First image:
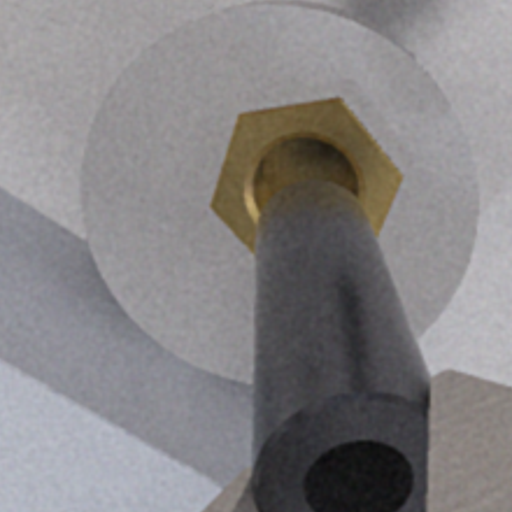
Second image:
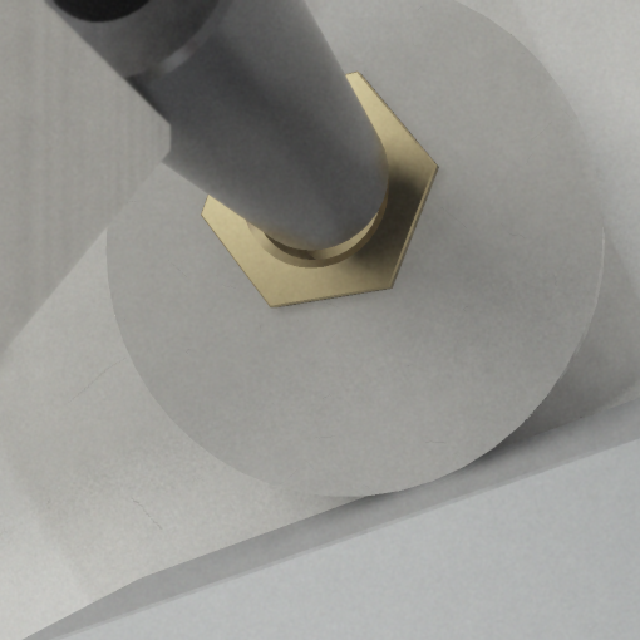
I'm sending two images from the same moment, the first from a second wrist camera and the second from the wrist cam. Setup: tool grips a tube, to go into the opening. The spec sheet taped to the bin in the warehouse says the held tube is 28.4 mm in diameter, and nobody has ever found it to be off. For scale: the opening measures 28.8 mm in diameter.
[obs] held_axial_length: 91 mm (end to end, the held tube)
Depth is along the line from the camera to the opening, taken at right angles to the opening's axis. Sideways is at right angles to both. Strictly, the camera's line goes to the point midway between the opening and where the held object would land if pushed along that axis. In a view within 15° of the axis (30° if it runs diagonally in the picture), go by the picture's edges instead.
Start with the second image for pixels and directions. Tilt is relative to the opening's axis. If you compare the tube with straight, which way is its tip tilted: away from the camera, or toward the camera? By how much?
Away from the camera, 2 degrees
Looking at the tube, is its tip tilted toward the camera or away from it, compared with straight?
away
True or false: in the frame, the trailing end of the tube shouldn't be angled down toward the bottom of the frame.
False
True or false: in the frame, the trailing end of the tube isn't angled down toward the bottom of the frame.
True
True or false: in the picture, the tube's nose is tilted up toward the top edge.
False
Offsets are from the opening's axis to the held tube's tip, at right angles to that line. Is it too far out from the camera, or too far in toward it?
Too far in toward the camera, 5.4 mm.
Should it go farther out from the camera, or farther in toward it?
Farther out from the camera, 5.4 mm.
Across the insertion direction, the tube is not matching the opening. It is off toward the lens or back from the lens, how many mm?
Toward the lens, 5.4 mm.
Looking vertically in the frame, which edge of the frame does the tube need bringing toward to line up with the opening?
The bottom edge
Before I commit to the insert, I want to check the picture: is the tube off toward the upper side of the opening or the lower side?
It's off toward the upper side in the picture.
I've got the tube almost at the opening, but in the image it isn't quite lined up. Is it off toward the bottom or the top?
top
